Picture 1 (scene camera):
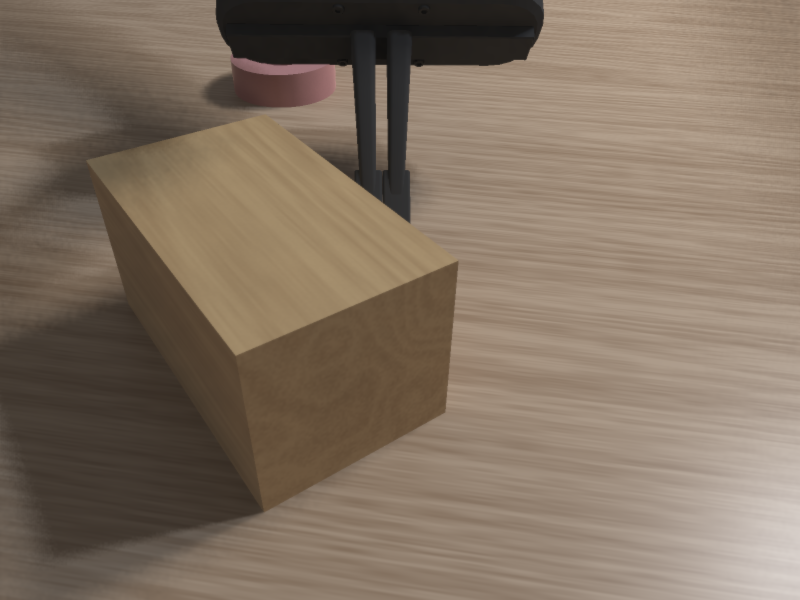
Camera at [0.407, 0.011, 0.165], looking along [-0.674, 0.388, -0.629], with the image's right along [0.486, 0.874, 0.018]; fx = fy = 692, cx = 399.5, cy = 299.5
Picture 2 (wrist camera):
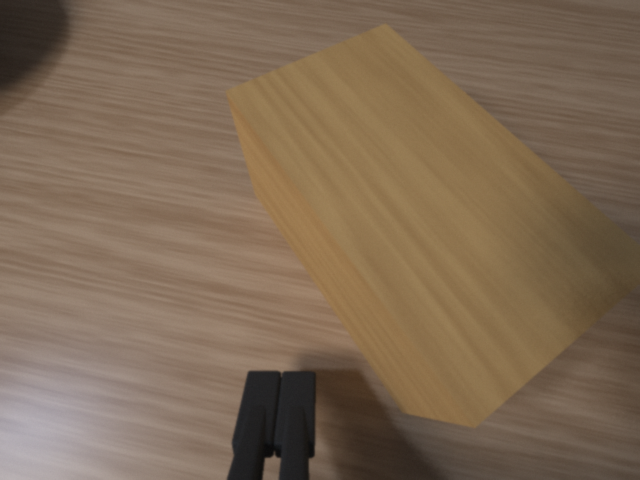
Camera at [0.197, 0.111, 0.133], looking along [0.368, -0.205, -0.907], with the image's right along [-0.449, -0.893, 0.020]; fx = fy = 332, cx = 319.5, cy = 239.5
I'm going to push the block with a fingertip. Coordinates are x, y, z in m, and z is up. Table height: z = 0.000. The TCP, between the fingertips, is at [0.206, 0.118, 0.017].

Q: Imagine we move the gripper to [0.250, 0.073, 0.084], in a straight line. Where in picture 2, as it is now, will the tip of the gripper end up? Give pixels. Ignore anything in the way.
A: [365, 69]

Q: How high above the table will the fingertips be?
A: 0.084 m

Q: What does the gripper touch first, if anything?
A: The block

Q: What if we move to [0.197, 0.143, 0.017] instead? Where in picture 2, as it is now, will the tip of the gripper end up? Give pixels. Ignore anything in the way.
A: [217, 446]

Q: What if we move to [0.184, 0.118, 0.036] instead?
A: [311, 459]
